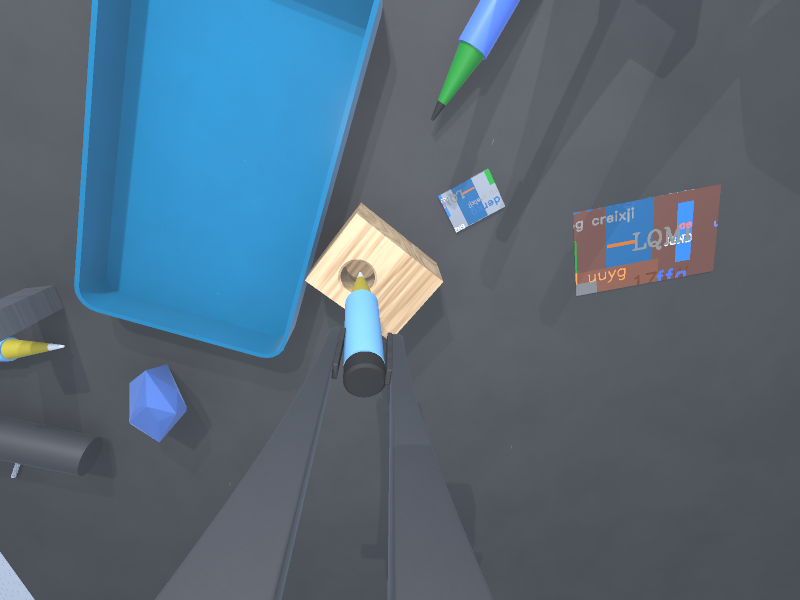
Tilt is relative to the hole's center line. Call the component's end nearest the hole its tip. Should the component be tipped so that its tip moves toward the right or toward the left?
Its tip should move toward the right.

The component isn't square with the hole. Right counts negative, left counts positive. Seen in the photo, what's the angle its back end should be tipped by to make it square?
6°

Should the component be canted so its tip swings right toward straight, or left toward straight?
Right

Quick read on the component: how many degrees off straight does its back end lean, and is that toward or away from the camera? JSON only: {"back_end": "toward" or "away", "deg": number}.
{"back_end": "away", "deg": 6}

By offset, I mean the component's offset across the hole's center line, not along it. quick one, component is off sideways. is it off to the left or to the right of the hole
to the right

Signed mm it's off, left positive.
-0.9 mm

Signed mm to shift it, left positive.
0.9 mm

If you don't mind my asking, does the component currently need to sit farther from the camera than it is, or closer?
farther
